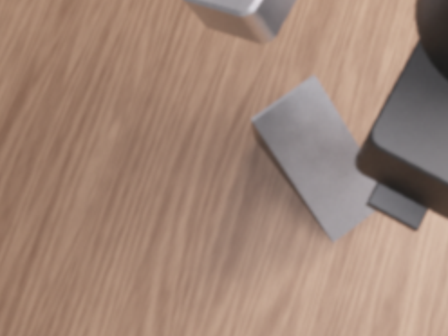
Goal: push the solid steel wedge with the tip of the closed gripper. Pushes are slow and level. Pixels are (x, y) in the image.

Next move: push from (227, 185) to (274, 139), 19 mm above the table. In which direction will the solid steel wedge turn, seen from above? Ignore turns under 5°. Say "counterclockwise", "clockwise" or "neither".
clockwise
